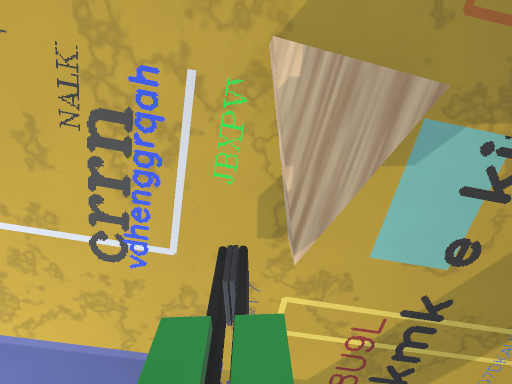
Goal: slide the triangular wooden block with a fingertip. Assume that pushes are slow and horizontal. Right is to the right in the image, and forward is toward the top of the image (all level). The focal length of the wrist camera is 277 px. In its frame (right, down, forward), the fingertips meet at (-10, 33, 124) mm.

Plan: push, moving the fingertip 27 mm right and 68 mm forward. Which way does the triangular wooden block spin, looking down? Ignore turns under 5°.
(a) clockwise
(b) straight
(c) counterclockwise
a

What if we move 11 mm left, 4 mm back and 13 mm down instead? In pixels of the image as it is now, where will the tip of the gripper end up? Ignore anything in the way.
(213, 257)

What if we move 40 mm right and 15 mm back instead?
(321, 291)
